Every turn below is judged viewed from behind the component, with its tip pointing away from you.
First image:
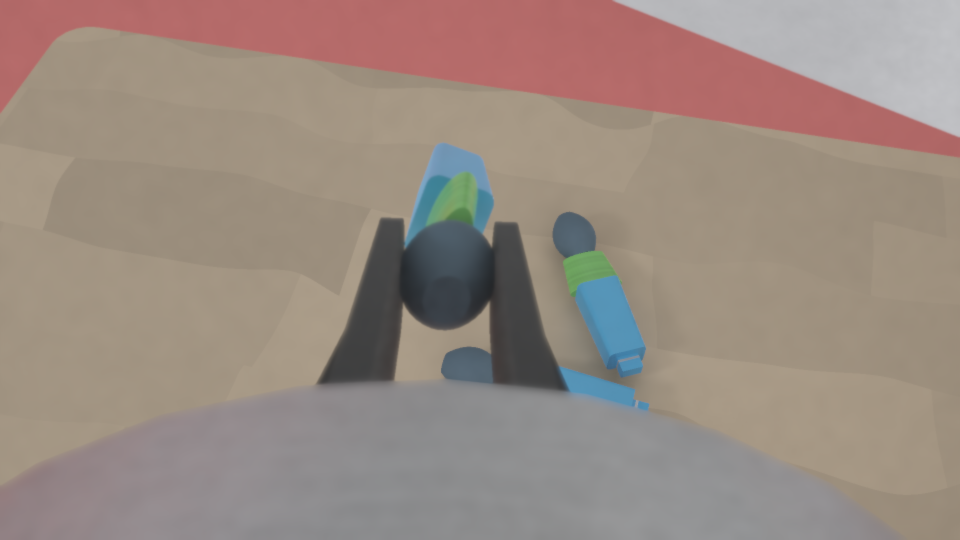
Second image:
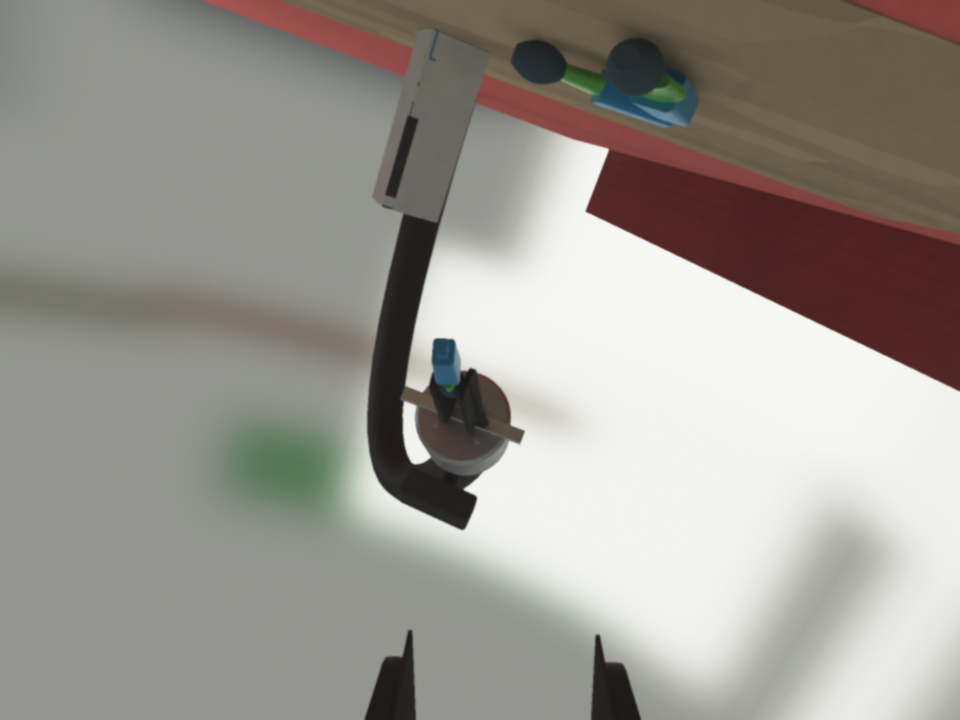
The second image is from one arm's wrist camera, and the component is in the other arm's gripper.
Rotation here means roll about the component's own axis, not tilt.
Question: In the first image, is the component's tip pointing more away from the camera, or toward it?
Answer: Away
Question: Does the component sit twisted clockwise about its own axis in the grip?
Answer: Yes
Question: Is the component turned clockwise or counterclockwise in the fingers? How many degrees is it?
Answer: 18° clockwise
